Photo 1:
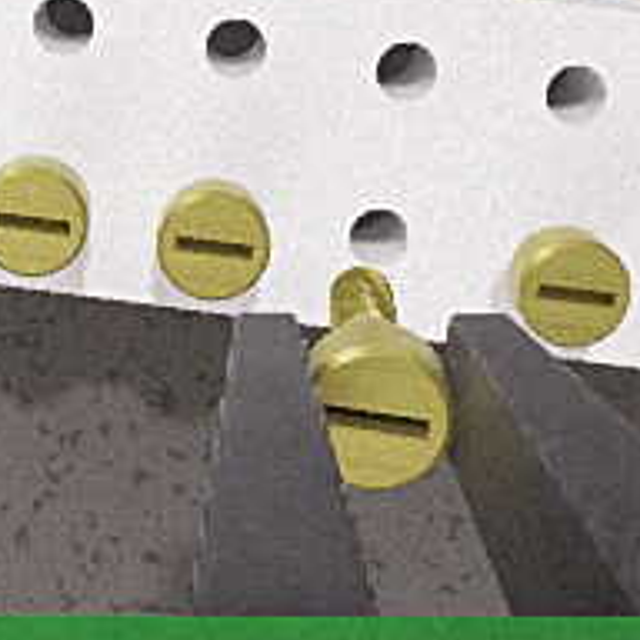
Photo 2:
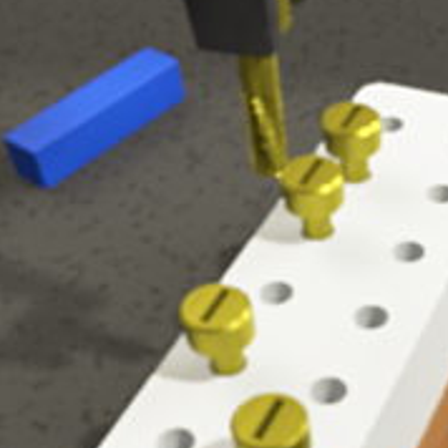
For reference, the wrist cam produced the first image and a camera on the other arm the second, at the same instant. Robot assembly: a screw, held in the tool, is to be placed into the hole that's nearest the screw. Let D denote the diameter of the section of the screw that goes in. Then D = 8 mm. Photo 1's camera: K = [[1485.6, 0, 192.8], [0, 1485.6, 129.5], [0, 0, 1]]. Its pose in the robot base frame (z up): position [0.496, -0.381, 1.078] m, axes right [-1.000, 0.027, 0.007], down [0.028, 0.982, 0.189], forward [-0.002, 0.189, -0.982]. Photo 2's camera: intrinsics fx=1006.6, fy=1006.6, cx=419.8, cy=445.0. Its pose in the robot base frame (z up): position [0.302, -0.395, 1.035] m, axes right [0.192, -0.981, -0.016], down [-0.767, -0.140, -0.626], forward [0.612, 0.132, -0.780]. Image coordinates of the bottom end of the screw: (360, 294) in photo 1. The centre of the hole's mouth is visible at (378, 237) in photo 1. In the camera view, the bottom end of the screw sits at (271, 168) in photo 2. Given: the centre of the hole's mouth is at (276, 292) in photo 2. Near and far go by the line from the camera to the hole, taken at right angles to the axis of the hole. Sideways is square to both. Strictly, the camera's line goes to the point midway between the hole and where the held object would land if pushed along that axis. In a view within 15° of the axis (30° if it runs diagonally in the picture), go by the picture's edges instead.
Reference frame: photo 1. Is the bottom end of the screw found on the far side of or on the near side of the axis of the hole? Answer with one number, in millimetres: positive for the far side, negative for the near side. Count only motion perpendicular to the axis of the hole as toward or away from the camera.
-3.5

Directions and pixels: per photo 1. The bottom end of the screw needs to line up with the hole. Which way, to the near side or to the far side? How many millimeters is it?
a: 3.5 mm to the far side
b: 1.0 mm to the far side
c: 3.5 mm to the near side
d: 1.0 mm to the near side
a

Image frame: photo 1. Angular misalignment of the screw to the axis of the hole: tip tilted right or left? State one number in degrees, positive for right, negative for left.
5

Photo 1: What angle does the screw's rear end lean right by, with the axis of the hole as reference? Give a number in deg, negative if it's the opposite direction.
-5
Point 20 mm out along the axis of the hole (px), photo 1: (398, 277)
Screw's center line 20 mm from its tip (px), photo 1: (367, 351)
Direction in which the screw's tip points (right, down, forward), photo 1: [0.07, -0.20, 0.98]
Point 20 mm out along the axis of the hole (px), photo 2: (264, 225)
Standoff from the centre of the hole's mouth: 30.7 mm
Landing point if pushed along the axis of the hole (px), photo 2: (287, 276)
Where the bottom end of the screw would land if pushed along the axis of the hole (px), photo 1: (335, 230)
